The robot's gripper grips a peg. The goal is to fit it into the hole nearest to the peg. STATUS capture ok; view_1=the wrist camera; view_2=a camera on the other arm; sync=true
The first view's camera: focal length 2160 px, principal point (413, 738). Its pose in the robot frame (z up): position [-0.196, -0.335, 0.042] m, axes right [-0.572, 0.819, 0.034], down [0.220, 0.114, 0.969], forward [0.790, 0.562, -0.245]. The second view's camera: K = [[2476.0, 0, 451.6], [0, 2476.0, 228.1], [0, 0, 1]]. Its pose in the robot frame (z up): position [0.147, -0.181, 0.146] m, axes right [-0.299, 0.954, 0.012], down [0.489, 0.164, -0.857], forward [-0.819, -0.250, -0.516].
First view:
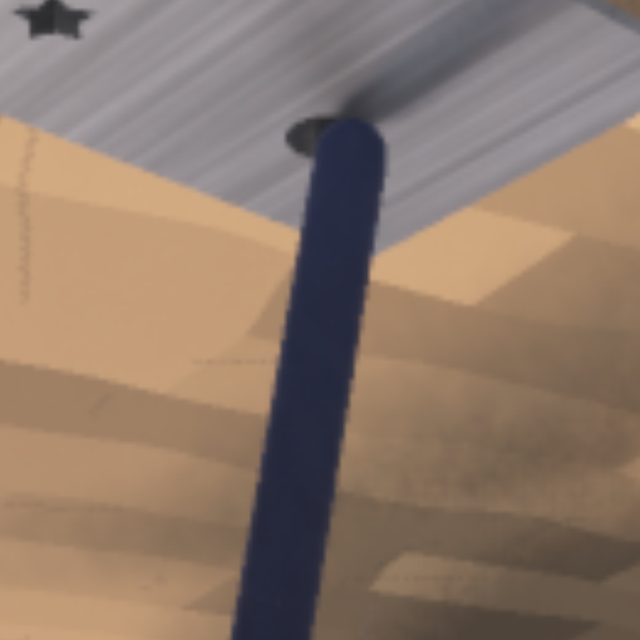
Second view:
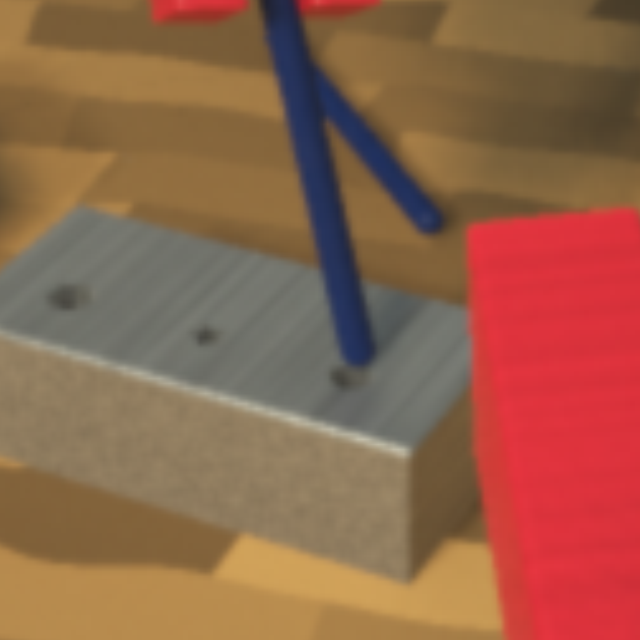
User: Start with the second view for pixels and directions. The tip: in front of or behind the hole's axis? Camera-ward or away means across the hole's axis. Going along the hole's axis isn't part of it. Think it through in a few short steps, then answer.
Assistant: The second view: tip at (361, 364), hole at (351, 376)
The first view: tip at (356, 126), hole at (328, 138)
Let g be the gap along the axis, d the offset away from the second view's camera, and s the offset to the right in the second view
s ≈ 1.2 mm
In the second view it looks 1.4 mm out along the axis: 0.82 g + 0.57 d = 1.4
In the first view it looks -0.7 mm out along the axis: 0.87 g - 0.48 d + 0.12 s = -0.7
Solving: g = 0.2 mm, d = 2.1 mm
Answer: behind
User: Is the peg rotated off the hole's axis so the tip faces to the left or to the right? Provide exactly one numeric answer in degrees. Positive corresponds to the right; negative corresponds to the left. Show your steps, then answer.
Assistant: Tip at (361, 364)
30 mm back along its center line: (312, 151)
If it were straight, that would be at (359, 156)
The difference has a component of 47.0 px to the left
At about 8.38 px/mm, that's 47.0 / 8.38 = 5.6 mm
Its tail end leans asin(5.6 / 30) = 11° that way, so its tip points to the right
Answer: 11
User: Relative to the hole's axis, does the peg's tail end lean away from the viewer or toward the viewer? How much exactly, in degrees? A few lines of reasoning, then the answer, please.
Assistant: If it were straight, the peg would be seen about 56° from end-on
It's seen about 61° from end-on
Its tail end leans 61 - 56 = 5° away from the viewer, so its tip points toward the viewer
Answer: 5° away
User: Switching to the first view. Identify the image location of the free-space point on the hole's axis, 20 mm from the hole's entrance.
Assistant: (336, 433)
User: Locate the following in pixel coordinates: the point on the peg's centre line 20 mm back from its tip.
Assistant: (309, 404)
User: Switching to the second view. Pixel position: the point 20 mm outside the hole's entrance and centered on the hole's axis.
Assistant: (350, 239)
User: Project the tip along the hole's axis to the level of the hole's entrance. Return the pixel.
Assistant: (361, 366)
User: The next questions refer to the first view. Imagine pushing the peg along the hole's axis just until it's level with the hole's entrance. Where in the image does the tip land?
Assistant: (355, 123)
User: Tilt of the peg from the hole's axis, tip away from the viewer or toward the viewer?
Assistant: away
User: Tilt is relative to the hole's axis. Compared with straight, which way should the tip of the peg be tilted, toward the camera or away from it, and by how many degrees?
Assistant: Toward the camera, 7°
